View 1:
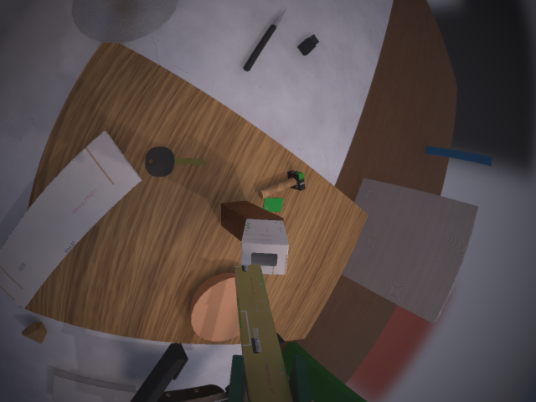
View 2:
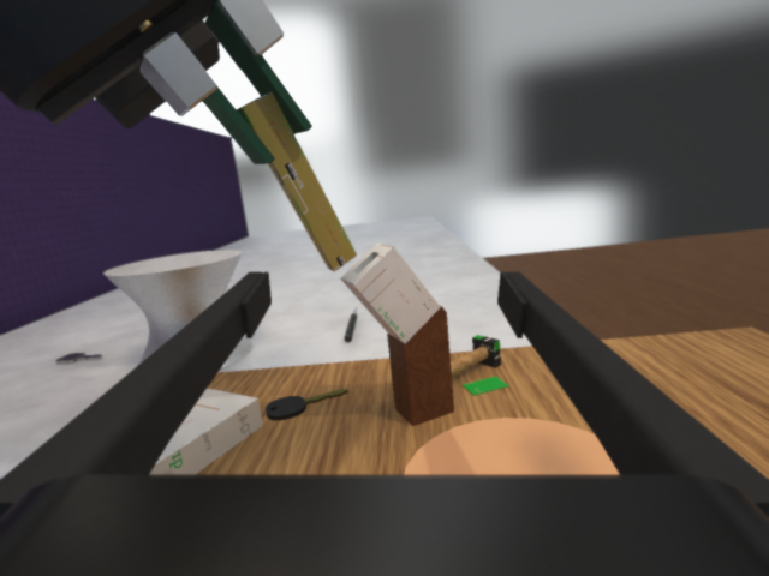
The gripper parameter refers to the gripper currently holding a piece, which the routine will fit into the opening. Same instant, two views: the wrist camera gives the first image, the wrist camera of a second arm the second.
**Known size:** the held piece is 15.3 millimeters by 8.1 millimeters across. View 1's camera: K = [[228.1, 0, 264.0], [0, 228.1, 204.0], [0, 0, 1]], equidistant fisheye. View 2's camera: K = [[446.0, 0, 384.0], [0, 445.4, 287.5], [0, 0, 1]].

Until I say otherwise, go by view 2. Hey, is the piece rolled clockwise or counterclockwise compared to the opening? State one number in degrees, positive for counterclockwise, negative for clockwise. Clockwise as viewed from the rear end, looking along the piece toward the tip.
2
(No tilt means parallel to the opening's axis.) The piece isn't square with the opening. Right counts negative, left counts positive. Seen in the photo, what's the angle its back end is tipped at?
-11°
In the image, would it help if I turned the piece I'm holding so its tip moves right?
Yes
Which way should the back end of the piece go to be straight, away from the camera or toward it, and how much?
Away from the camera, 8 degrees.
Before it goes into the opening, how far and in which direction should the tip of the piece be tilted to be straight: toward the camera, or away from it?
8° toward the camera
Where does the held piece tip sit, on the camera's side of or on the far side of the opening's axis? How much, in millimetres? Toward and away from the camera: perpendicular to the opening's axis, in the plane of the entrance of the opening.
Camera's side, 4 mm
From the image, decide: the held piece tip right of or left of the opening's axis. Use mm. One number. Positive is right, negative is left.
-9
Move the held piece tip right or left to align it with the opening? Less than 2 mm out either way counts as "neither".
Right
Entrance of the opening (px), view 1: [264, 259]
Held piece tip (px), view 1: [247, 269]
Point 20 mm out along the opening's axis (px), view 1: [264, 276]
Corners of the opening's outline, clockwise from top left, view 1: [251, 252], [277, 253], [276, 266], [250, 265]
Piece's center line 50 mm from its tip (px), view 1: [259, 343]
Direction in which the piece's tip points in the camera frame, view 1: [-0.15, -0.41, 0.90]
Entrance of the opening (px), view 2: [365, 262]
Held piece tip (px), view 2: [342, 262]
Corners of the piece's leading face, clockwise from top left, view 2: [327, 268], [350, 252], [358, 255], [334, 272]
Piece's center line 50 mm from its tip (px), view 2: [295, 174]
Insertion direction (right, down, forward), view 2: [0.58, 0.70, 0.40]
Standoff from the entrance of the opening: 10 mm
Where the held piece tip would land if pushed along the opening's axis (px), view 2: [354, 275]
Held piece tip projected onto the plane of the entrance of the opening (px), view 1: [248, 261]
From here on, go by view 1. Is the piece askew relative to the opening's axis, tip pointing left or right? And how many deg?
Left, 9 deg
